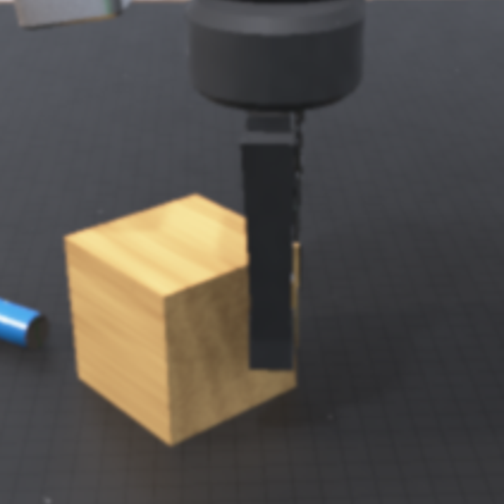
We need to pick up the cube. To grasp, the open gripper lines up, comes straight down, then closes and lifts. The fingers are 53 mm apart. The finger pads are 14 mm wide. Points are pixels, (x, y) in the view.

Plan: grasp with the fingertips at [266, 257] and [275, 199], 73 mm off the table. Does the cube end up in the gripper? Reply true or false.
false
